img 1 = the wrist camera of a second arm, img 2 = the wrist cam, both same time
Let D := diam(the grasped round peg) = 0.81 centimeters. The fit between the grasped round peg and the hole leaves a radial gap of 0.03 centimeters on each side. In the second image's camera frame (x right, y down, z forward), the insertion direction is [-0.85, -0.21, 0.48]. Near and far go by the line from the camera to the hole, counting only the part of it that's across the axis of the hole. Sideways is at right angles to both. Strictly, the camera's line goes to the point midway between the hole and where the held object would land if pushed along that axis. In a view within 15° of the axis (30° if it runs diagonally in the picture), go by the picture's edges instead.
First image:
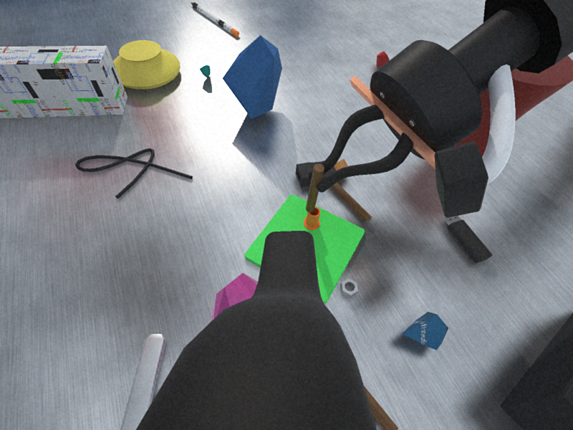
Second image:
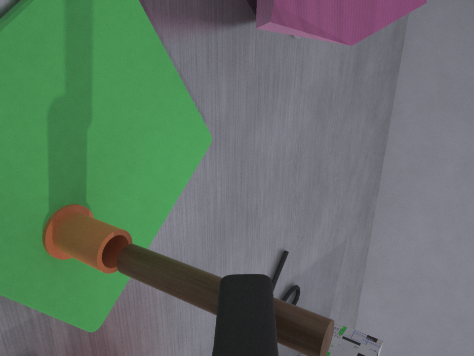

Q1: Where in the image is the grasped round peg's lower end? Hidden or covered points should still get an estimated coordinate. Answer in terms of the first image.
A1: (310, 208)

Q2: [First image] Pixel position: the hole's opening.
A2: (314, 211)

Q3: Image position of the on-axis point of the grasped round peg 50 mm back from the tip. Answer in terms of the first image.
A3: (318, 171)

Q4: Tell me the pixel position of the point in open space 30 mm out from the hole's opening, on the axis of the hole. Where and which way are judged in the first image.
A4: (318, 189)

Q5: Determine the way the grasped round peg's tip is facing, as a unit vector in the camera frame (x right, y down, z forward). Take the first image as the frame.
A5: [-0.06, 0.55, 0.83]

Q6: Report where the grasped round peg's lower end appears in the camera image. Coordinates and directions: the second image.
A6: (128, 258)

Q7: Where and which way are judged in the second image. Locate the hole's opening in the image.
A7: (115, 251)

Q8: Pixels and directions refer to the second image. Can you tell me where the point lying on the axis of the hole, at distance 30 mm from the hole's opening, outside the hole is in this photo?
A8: (212, 293)

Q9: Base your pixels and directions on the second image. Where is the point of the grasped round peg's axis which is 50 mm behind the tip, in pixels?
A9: (308, 332)

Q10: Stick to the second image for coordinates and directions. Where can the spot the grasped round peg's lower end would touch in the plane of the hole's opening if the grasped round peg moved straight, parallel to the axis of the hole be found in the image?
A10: (124, 257)

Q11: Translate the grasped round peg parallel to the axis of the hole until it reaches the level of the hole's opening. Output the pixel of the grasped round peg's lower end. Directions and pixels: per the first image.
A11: (309, 209)

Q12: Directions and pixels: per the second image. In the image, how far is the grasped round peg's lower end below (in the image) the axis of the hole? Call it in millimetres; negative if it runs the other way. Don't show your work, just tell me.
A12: 0

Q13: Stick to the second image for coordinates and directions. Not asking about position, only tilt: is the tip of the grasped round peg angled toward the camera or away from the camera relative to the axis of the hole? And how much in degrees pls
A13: Away, 1°

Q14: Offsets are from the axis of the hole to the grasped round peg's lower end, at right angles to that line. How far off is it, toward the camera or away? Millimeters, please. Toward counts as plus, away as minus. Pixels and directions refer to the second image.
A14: -4 mm

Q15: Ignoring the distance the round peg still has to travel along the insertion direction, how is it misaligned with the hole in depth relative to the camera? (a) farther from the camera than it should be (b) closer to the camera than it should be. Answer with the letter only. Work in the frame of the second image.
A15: a

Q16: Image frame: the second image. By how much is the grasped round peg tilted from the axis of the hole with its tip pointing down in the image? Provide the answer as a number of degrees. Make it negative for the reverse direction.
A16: 1

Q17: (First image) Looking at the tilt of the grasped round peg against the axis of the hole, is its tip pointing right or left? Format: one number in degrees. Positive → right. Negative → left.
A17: -1
